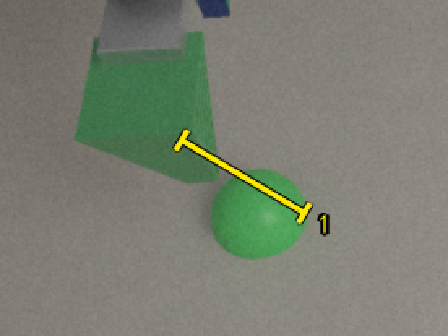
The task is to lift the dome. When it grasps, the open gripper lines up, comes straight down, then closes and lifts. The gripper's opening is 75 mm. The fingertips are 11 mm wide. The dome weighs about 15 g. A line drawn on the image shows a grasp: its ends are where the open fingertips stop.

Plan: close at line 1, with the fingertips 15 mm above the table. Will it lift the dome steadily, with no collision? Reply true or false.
false
